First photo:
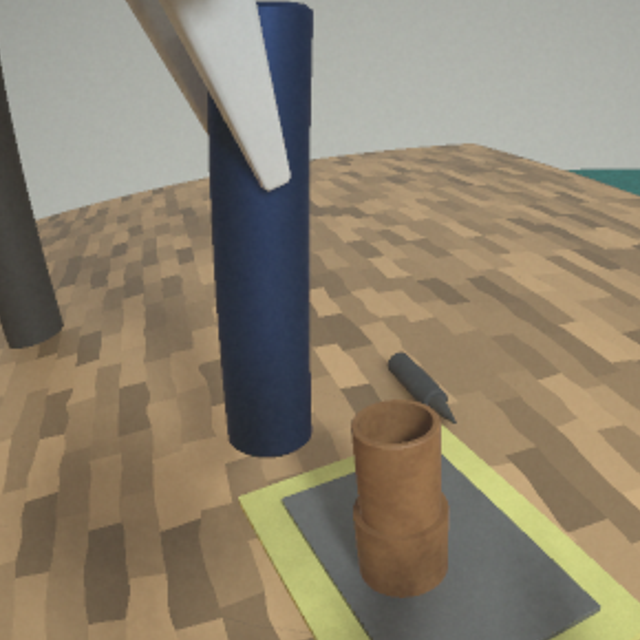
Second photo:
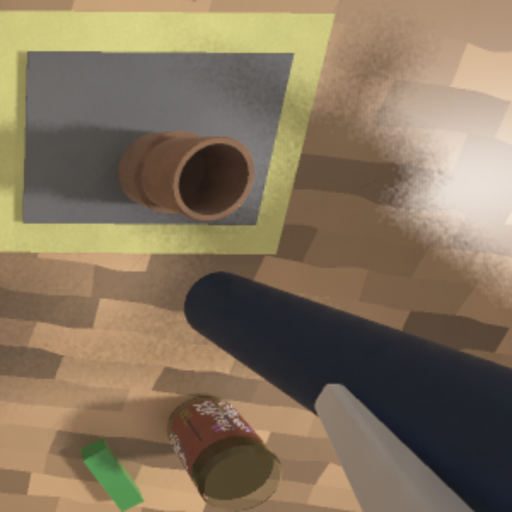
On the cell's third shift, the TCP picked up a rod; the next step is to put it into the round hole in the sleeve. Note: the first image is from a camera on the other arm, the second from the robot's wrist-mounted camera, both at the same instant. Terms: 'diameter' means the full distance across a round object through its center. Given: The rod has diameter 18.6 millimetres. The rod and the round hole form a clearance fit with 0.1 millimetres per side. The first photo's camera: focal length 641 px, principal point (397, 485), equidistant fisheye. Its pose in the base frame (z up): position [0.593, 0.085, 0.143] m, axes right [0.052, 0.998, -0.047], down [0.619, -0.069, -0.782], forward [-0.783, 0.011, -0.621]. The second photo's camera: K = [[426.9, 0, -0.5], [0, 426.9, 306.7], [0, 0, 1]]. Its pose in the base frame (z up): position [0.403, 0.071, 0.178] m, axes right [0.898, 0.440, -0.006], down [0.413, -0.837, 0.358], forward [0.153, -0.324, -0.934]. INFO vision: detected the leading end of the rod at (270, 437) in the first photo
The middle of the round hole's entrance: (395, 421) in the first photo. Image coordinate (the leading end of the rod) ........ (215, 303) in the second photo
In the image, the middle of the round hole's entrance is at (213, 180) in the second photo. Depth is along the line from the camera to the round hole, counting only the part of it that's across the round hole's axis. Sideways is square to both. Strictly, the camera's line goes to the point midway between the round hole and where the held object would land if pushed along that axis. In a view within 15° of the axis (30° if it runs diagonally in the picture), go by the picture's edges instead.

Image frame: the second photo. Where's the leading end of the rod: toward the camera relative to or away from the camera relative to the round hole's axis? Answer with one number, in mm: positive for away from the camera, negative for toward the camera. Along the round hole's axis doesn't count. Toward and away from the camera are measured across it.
15

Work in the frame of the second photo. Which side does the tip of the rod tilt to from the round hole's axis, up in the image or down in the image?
down

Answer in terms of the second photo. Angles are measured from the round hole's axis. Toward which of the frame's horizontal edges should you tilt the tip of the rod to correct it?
Toward the top edge
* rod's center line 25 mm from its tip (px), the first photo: (264, 332)
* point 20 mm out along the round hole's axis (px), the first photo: (391, 349)
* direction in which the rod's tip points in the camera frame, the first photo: [-0.05, 0.81, 0.58]
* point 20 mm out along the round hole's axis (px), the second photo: (253, 187)
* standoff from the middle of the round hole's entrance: 9 mm
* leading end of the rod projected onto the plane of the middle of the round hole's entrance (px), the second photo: (201, 293)
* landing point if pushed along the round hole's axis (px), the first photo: (276, 469)

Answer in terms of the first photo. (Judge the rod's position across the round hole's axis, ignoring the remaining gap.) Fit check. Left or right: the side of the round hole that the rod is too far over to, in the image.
Left

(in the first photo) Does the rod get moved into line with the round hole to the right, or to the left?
right

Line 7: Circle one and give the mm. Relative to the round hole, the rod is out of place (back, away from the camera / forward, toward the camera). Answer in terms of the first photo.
Forward, toward the camera, 14 mm

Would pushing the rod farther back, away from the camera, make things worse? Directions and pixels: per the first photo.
No
